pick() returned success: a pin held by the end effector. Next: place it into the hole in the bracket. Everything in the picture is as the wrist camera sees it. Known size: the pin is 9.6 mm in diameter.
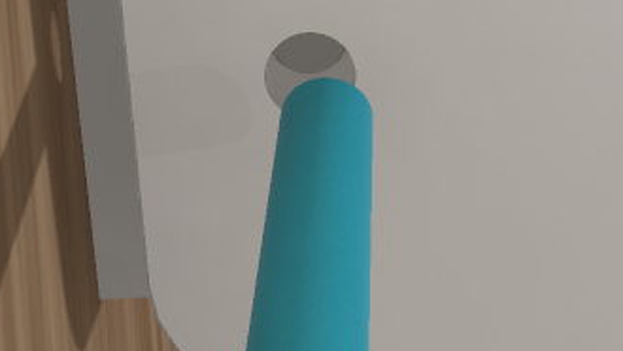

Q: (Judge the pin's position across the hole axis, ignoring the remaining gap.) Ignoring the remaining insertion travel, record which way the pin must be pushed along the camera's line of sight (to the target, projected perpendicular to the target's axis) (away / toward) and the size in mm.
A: Toward, 2.3 mm
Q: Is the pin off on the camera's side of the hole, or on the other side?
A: the other side
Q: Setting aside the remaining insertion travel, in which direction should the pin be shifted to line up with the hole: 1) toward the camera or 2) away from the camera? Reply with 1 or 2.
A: 1
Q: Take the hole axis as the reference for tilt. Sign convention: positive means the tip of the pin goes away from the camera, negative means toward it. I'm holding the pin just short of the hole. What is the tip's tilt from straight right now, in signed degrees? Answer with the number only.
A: -9
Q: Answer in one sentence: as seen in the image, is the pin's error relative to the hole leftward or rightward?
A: Its error is rightward.
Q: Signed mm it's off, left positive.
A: -1.5 mm
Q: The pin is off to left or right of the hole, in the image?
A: Right
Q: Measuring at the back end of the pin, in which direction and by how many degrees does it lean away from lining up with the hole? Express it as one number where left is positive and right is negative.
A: +4°
